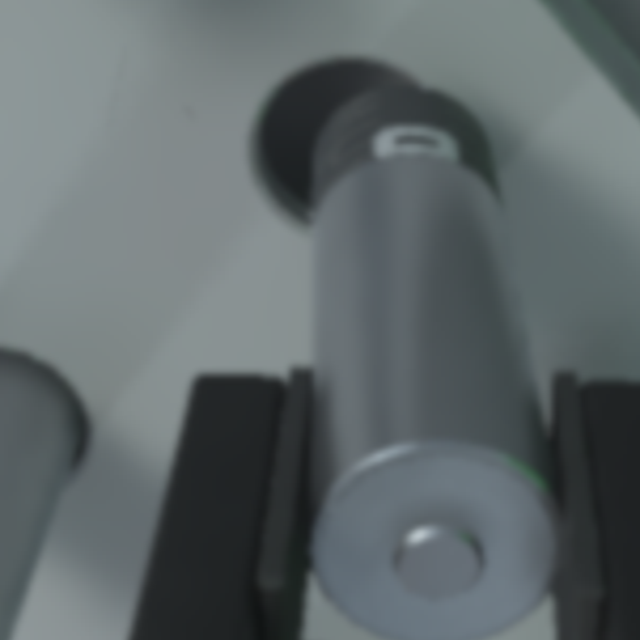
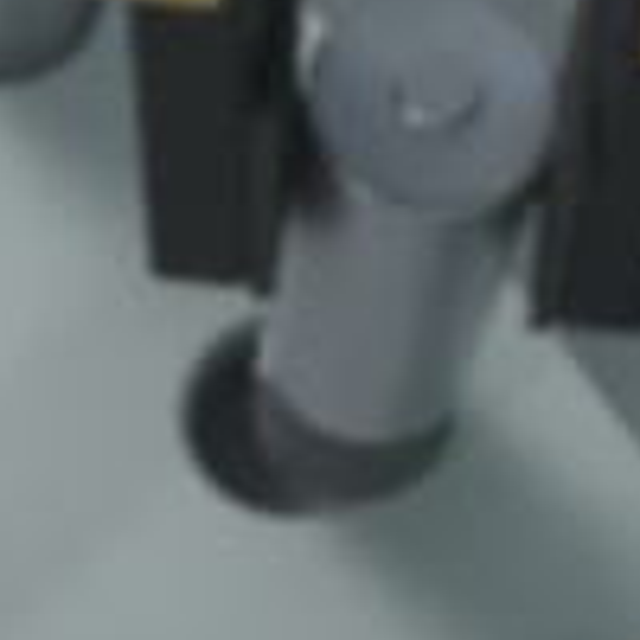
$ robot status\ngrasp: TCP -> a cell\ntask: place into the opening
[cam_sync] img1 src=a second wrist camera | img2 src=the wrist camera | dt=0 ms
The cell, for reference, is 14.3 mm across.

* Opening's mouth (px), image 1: [351, 153]
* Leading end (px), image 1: [402, 165]
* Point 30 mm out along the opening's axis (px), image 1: [329, 330]
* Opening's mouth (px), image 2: [295, 413]
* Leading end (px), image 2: [353, 408]
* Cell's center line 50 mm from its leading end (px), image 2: [435, 94]
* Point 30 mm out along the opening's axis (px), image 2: [301, 230]
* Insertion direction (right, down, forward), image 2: [-0.12, 0.42, 0.90]
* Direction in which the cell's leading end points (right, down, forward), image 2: [-0.18, 0.38, 0.91]
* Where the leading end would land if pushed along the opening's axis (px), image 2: [352, 420]
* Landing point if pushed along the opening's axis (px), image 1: [402, 154]
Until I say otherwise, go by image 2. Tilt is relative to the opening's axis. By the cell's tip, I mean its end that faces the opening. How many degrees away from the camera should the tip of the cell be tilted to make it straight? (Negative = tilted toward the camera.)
-2°
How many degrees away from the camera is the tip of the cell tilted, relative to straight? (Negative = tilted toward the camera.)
2°
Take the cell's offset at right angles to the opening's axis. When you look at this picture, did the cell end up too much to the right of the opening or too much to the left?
right
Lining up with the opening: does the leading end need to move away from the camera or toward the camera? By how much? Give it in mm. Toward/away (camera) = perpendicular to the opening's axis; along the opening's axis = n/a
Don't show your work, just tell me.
Away, 0.3 mm
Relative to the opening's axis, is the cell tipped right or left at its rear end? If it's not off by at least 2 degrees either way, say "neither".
Right
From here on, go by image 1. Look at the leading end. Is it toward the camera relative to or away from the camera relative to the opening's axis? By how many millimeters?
Toward, 0.3 mm
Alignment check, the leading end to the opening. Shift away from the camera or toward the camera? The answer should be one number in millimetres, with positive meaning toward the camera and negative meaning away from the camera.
-0.3
